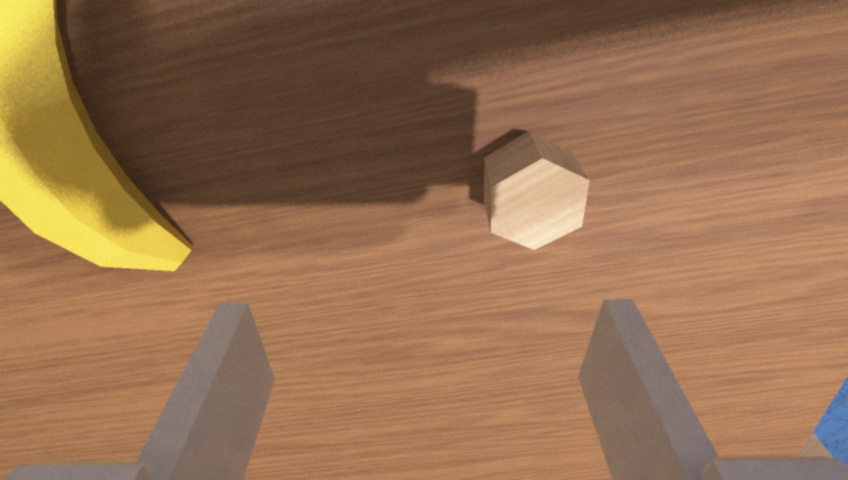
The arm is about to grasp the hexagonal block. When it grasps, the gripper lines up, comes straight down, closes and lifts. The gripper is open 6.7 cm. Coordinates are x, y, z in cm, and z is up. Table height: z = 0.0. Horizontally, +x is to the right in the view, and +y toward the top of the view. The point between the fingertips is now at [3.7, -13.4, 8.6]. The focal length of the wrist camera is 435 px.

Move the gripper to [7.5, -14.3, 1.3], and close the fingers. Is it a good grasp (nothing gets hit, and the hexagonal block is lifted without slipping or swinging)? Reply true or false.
true
